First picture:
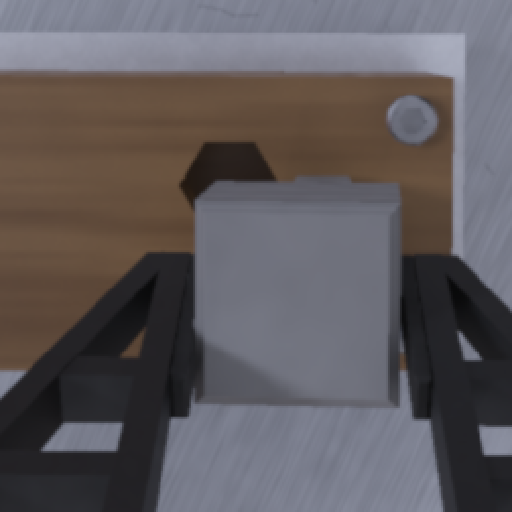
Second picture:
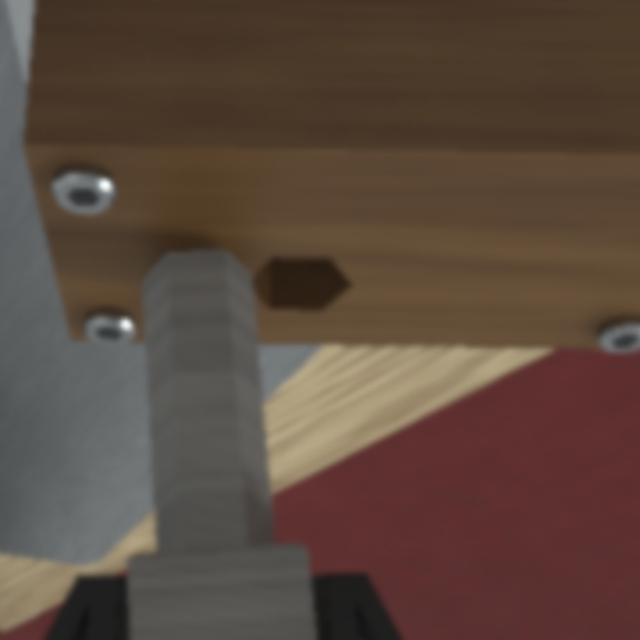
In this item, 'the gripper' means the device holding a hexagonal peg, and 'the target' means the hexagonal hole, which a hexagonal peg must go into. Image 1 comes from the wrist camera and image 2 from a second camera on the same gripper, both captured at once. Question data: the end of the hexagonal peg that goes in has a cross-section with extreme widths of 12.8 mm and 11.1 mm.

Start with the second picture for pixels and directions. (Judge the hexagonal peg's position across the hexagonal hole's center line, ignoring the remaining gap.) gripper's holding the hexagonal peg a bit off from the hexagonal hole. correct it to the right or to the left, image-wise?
to the right
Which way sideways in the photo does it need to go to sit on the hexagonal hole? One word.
right
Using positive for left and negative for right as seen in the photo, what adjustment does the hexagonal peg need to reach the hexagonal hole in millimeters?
-11.9 mm
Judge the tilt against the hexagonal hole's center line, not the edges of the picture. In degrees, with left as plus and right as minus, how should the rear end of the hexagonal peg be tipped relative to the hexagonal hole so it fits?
+5°
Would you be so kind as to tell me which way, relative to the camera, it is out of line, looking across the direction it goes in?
Toward the camera
